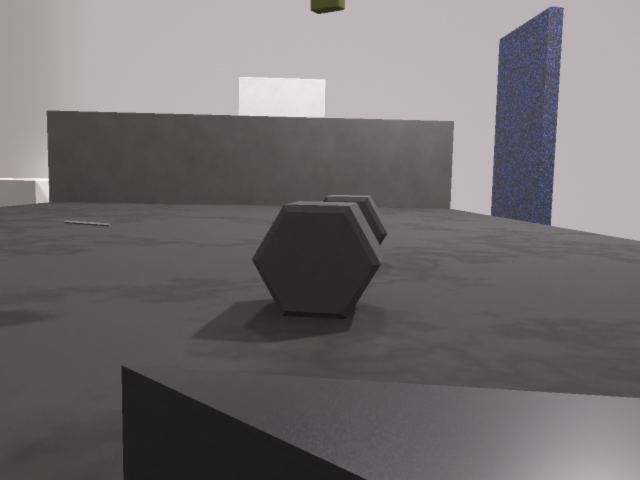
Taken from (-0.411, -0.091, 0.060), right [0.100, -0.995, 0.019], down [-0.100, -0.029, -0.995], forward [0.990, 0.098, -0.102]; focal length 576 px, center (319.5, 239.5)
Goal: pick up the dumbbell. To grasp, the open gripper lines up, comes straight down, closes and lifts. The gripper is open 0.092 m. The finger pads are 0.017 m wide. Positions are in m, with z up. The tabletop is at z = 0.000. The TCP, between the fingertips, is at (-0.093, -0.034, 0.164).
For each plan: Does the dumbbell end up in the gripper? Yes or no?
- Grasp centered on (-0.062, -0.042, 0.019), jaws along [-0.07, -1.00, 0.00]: Yes
